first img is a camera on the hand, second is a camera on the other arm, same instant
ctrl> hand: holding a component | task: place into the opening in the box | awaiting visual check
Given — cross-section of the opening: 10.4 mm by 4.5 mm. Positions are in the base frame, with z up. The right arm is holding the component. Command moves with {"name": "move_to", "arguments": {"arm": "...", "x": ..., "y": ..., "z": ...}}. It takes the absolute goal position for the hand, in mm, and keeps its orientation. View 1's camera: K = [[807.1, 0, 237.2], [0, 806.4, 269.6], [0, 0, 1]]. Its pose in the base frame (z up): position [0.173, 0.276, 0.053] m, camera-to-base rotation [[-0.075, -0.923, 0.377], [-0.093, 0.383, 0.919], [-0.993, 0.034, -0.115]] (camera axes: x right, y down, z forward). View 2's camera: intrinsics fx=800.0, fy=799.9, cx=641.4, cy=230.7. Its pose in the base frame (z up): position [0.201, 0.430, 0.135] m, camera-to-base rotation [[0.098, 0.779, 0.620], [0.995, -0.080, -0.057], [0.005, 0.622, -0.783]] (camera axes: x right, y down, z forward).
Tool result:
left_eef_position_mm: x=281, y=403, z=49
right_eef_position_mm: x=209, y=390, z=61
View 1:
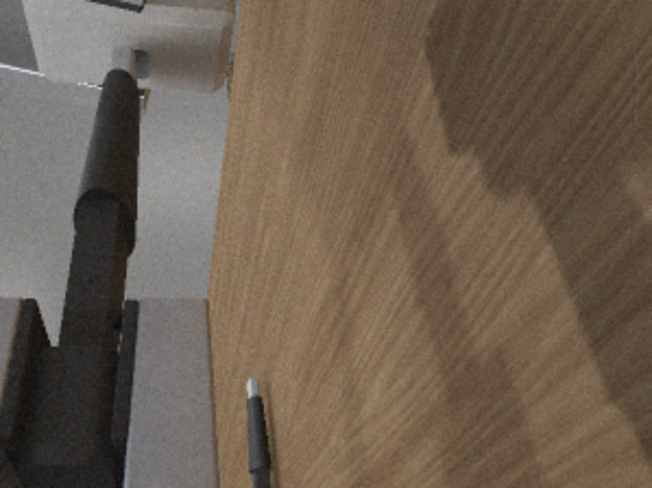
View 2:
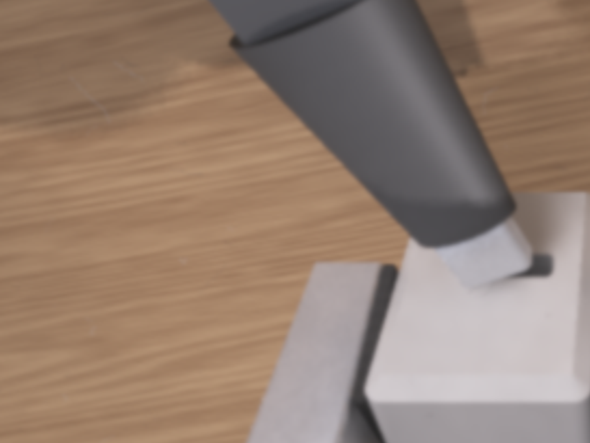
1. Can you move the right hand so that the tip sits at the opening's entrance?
{"name": "move_to", "arguments": {"arm": "right", "x": 211, "y": 392, "z": 59}}
